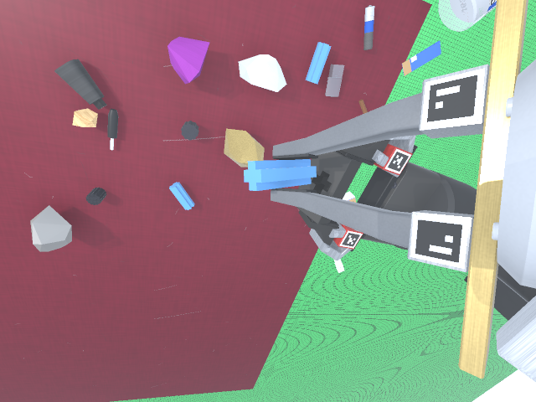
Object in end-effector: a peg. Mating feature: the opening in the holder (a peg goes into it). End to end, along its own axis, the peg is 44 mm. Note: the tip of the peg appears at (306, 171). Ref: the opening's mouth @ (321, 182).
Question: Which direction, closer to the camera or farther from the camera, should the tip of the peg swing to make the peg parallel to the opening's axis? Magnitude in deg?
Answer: 3° farther
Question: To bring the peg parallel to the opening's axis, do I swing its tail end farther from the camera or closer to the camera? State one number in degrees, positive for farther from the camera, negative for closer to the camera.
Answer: -3
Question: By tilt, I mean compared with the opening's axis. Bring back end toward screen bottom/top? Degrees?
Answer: Toward screen top, 8°
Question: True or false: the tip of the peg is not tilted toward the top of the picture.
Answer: False
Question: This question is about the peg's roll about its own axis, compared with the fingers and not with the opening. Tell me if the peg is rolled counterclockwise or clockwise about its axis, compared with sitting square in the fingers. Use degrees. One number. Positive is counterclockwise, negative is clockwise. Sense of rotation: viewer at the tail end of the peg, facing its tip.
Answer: 0
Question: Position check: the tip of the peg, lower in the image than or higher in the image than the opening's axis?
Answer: Higher
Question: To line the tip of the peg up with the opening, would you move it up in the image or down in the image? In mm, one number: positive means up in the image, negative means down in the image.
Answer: -6.3
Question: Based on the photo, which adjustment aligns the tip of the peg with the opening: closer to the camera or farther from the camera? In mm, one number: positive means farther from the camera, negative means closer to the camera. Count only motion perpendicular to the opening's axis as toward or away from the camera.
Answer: 1.9
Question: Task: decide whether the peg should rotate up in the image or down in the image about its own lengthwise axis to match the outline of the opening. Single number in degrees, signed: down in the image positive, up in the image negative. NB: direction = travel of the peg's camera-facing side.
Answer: 26
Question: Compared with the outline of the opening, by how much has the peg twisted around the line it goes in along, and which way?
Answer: Anticlockwise, 26°.
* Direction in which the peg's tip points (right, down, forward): [0.77, -0.13, 0.62]
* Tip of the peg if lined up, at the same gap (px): (303, 181)
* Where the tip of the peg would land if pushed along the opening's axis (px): (324, 174)
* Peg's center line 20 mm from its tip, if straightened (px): (285, 168)
